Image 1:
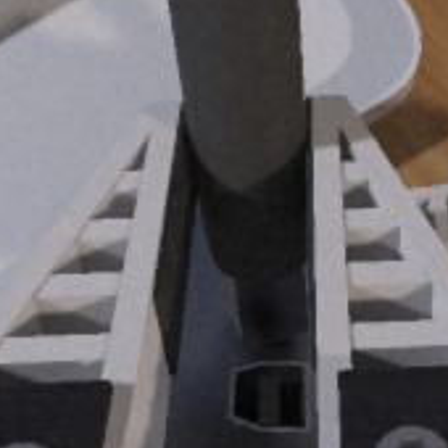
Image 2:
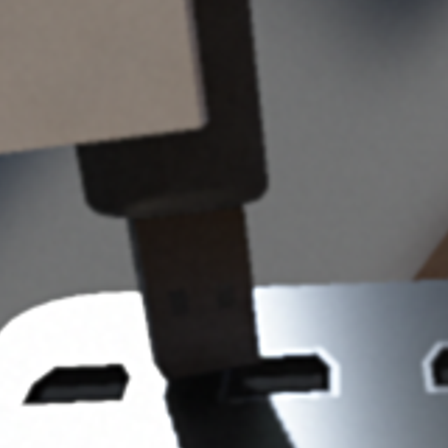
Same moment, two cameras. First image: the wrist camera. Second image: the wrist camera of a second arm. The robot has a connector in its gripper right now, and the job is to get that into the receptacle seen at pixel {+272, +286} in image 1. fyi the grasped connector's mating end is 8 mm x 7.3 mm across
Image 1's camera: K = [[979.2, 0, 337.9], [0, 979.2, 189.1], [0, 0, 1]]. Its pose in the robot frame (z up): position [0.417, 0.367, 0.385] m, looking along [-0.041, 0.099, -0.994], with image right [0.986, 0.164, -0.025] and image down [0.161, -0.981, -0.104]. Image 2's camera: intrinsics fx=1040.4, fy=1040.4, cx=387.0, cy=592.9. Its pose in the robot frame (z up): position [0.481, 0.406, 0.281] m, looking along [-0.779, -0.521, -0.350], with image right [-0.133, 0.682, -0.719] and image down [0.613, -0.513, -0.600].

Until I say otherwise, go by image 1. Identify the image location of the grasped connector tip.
[266, 317]

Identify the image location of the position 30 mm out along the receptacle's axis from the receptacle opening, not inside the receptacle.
[289, 75]

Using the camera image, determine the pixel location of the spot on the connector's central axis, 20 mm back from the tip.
[252, 183]

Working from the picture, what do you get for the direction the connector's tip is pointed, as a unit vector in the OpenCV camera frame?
[0.02, 0.76, 0.65]

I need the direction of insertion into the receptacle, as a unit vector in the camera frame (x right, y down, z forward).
[-0.10, 0.76, 0.64]

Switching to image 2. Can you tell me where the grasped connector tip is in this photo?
[202, 360]

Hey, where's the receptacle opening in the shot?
[281, 374]

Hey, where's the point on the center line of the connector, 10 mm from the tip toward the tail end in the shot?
[183, 230]

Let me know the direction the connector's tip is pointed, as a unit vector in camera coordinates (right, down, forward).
[0.05, 0.86, 0.51]

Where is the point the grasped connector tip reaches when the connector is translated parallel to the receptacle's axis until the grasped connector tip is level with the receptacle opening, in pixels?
[204, 374]

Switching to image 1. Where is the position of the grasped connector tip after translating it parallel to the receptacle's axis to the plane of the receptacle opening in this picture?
[266, 325]

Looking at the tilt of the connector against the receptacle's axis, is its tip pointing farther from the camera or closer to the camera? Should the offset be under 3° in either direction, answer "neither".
neither

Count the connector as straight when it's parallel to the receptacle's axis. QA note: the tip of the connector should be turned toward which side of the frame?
Left

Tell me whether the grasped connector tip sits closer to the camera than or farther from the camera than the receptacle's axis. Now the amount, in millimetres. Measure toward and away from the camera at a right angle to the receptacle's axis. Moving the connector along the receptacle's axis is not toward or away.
6.2 mm closer

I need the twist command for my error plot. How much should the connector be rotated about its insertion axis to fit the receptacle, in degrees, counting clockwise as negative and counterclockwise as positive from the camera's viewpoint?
-19.5°

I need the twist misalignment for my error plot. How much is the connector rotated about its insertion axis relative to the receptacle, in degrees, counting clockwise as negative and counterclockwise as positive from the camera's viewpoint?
19.5°

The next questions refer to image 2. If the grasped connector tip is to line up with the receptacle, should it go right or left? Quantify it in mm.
6.0 mm right
